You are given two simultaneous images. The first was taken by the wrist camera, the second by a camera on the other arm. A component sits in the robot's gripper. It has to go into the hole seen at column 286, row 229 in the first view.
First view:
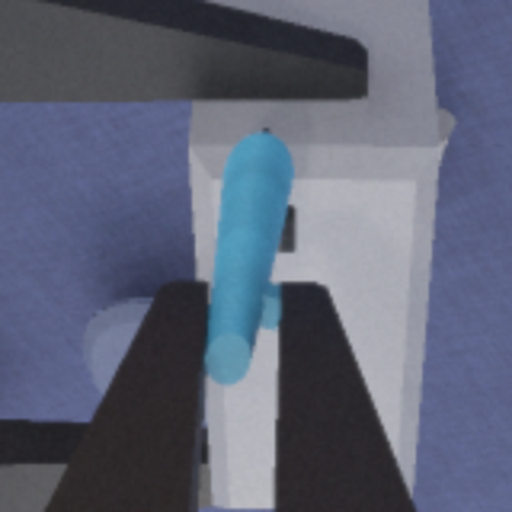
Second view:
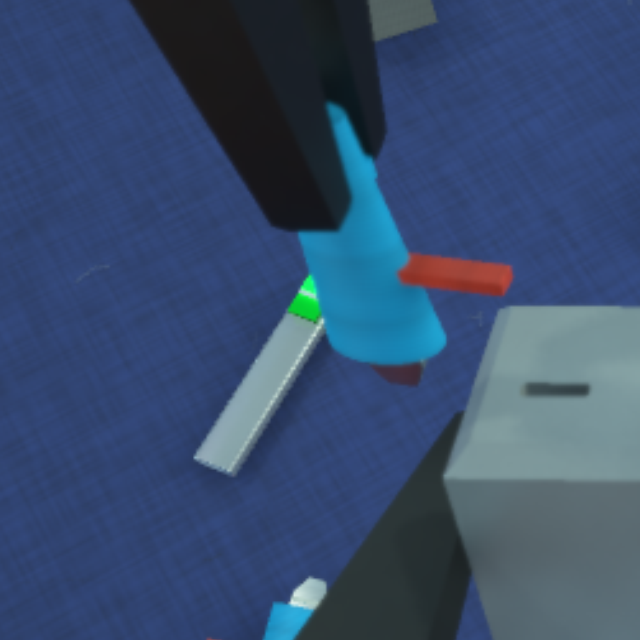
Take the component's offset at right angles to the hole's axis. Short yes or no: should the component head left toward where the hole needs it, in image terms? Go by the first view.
No
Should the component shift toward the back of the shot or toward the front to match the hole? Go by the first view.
Toward the back
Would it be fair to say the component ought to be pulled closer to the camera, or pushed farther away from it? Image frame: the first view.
pushed
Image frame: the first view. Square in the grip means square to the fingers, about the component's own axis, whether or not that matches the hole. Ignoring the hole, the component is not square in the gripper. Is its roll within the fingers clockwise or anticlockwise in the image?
Clockwise
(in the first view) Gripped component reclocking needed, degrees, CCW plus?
+10°
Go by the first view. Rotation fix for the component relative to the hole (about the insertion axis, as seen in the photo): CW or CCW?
CCW
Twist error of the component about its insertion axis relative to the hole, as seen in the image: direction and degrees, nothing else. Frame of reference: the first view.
clockwise 10°
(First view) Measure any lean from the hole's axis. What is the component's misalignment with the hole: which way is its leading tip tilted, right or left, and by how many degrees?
Right, 4 degrees
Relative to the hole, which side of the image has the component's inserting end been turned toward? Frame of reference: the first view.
Right
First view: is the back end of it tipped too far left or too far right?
left
